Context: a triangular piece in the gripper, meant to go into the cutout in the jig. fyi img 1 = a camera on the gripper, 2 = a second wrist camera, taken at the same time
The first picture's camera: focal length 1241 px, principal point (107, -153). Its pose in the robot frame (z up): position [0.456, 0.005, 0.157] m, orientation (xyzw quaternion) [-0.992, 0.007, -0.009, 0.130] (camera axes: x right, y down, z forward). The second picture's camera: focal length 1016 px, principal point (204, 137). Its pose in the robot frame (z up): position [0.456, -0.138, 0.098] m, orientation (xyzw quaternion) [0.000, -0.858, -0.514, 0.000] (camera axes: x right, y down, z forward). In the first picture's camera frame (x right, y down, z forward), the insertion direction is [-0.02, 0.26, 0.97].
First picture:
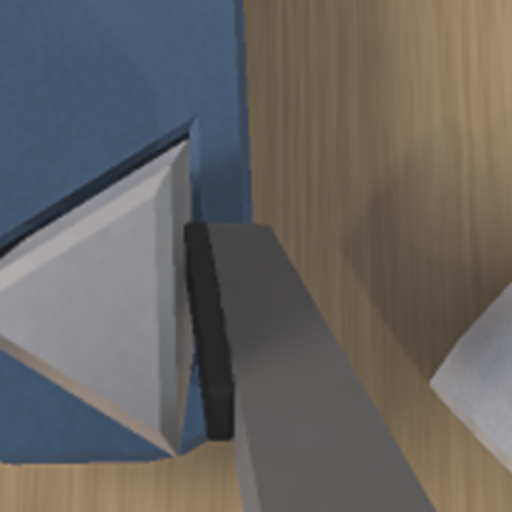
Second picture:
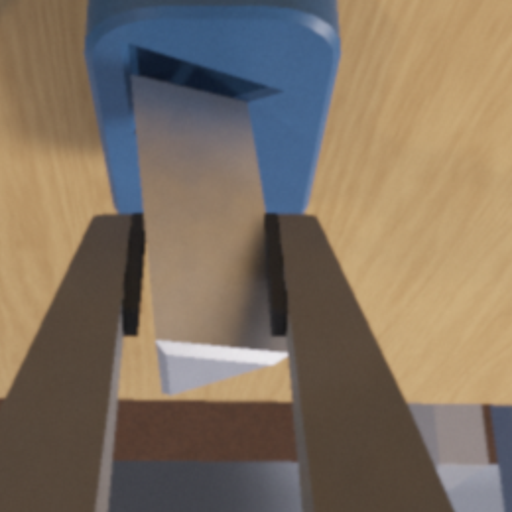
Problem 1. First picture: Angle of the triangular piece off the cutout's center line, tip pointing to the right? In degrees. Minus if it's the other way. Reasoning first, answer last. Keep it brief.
Tip at (137, 236)
30 mm back along its center line: (110, 282)
If it were straight, that would be at (150, 253)
The difference has a component of 40.5 px to the left
At about 12.07 px/mm, that's 40.5 / 12.07 = 3.4 mm
Its rear end leans asin(3.4 / 30) = 7° that way, so its tip points to the right
Answer: 7
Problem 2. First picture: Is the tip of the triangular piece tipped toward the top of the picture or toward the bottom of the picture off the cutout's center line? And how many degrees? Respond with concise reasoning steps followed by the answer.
Tip at (137, 236)
30 mm back along its center line: (110, 282)
If it were straight, that would be at (150, 253)
The difference has a component of 29.2 px toward the bottom of the picture
At about 12.72 px/mm, that's 29.2 / 12.72 = 2.3 mm
Its rear end leans asin(2.3 / 30) = 4° that way, so its tip points toward the top of the picture
Answer: up, 4°
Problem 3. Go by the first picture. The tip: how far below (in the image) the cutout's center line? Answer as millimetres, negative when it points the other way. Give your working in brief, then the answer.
Tip at (137, 236), cutout at (126, 251)
Gap along the axis ≈ 1.2 mm
Pushed straight in, it lands at (136, 235)
Its miss has a component of 15.4 px toward the top of the picture
Scale that way ≈ 9.79 px/mm
Offset = 15.4 / 9.79 = 1.6 mm
Answer: -1.6
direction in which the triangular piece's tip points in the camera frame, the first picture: [0.10, 0.18, 0.98]
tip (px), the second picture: (172, 103)
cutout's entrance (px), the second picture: (179, 91)
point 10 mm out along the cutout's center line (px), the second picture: (178, 148)
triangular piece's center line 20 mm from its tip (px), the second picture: (185, 216)
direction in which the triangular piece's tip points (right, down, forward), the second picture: [-0.11, -0.84, 0.53]
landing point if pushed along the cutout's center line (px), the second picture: (172, 96)
